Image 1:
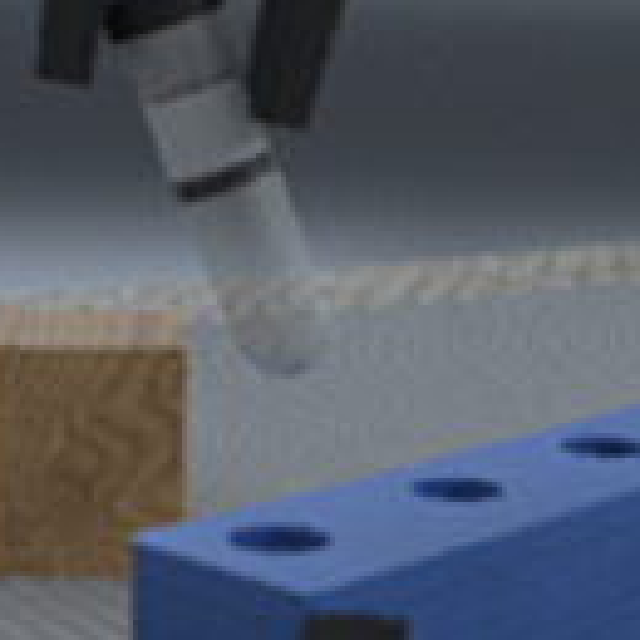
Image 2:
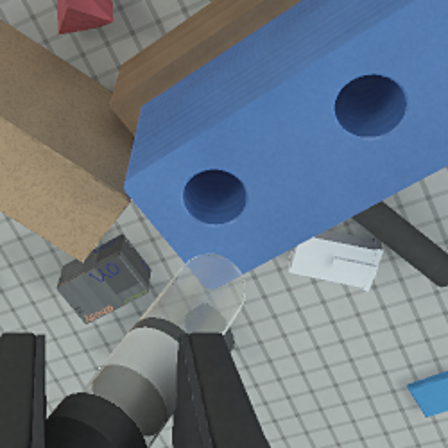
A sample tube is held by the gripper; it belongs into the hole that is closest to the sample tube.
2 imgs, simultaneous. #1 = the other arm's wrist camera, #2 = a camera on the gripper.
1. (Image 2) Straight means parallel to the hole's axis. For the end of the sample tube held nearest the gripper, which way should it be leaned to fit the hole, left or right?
right
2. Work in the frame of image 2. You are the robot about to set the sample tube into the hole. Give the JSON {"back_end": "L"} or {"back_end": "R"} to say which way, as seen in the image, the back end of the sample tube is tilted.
{"back_end": "L"}
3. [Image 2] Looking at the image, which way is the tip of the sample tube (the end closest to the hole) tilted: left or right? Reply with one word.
right
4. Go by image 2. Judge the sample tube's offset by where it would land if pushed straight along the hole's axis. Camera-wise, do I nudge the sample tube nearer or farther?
nearer
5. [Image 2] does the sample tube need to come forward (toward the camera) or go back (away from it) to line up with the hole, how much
forward, 3 mm
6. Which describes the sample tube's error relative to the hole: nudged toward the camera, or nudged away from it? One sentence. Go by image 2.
It's nudged away from the camera.
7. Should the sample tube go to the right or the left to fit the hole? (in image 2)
It should go to the left.
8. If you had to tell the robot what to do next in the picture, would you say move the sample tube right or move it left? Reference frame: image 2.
I'd say move it left.
